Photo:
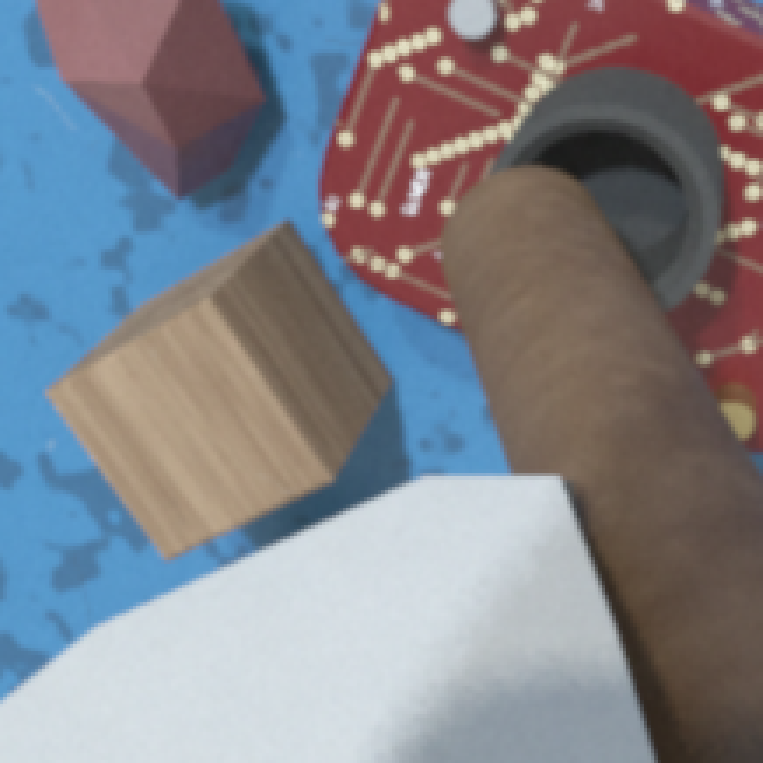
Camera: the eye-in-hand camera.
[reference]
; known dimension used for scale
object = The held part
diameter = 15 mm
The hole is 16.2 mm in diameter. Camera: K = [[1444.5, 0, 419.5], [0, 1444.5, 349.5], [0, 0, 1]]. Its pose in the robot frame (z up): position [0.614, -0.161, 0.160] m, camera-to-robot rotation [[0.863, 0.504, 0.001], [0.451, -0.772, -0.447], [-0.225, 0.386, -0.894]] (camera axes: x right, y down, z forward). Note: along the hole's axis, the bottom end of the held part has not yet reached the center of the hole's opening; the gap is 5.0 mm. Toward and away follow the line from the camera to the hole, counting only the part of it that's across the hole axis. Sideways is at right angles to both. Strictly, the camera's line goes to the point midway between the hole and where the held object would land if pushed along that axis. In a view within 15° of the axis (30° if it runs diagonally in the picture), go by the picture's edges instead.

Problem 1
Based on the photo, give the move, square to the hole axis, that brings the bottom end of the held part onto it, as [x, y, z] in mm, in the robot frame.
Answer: [4.8, 3.8, 0.0]
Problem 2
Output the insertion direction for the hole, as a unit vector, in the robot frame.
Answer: [0.00, 0.00, -1.00]
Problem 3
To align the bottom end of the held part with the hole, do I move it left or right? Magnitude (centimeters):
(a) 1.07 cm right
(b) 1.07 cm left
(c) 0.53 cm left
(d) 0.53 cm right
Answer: d
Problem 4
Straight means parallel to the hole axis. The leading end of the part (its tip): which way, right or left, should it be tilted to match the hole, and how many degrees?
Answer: Right, 21°
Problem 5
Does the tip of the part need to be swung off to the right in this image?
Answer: Yes.
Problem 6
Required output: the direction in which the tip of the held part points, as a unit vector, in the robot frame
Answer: [-0.35, -0.08, -0.93]
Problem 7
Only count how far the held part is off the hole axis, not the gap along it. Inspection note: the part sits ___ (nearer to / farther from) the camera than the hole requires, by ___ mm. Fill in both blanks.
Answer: Farther from, 3.2 mm
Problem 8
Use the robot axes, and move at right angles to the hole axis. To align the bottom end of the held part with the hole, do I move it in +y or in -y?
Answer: +y
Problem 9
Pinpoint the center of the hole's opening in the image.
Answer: (597, 220)
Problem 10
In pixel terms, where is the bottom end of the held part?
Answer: (523, 245)
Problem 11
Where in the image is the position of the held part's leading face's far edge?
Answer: (493, 317)
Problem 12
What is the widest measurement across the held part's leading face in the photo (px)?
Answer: 168 px
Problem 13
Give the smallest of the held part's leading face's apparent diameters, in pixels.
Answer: 149 px
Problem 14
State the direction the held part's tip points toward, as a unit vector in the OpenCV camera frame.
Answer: [-0.13, -0.48, 0.87]
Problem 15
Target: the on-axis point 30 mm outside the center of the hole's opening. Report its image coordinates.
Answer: (550, 347)
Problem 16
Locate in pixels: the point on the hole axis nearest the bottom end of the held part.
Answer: (591, 237)
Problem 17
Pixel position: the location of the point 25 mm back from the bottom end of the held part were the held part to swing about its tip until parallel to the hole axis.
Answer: (468, 354)
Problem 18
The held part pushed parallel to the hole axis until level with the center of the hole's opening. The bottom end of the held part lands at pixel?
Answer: (531, 227)
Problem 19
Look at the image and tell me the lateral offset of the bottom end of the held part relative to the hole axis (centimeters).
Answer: 0.61 cm
